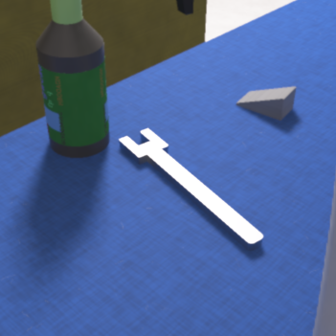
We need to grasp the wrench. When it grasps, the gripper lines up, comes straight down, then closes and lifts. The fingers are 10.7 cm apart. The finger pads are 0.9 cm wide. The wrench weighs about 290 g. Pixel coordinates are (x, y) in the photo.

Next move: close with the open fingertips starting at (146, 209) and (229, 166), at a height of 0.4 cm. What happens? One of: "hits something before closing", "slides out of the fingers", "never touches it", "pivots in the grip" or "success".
success
